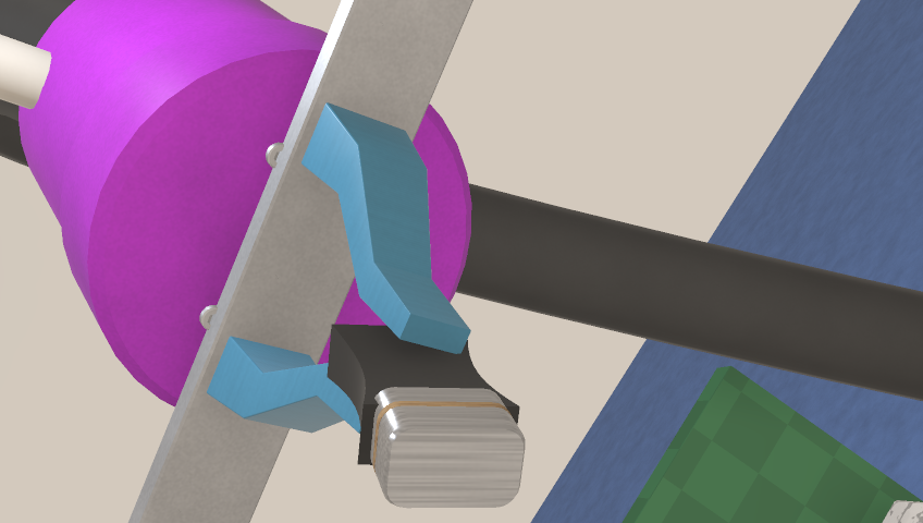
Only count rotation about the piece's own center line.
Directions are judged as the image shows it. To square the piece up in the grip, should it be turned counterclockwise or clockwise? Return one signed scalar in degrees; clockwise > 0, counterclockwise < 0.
17.8
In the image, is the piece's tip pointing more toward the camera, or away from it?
toward
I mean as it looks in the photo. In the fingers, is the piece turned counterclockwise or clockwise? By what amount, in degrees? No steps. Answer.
counterclockwise, 17.8°
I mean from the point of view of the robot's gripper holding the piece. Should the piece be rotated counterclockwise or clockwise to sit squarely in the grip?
counterclockwise
